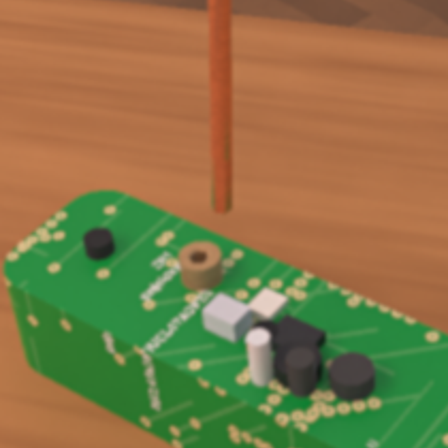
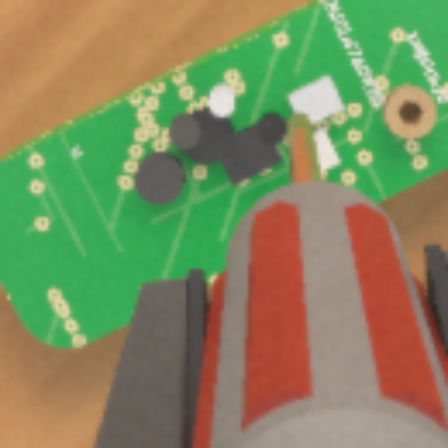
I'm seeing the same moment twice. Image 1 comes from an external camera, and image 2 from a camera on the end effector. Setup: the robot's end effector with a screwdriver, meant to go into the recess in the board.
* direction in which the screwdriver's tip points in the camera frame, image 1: [0.00, 0.79, 0.61]
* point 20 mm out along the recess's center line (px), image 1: (185, 160)
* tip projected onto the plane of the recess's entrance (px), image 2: (292, 104)
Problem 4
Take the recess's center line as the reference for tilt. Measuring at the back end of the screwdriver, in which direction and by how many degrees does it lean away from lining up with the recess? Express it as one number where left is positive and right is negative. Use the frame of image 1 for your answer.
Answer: -5.3°
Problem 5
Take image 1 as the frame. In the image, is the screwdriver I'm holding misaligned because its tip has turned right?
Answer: No
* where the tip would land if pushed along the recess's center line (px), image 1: (236, 317)
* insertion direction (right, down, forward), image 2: [-0.08, -0.09, 0.99]
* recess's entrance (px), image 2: (411, 113)
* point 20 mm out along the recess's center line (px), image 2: (431, 130)
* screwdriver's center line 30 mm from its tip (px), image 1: (220, 37)
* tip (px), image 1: (222, 208)
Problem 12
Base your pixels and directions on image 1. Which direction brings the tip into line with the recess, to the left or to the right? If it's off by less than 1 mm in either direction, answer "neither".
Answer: left
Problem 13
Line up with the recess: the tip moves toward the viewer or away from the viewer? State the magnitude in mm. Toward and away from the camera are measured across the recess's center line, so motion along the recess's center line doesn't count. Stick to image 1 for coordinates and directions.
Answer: away, 15.5 mm
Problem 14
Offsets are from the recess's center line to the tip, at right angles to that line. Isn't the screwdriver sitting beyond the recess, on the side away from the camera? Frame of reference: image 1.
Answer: No
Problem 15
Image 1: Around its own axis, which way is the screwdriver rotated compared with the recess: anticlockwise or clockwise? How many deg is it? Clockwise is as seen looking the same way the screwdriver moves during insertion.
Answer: Unclear from this view: somewhere between 11.0° clockwise and 24.0° anticlockwise. I'd look again from closer, or from another side.
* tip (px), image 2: (300, 123)
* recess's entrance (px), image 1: (199, 255)
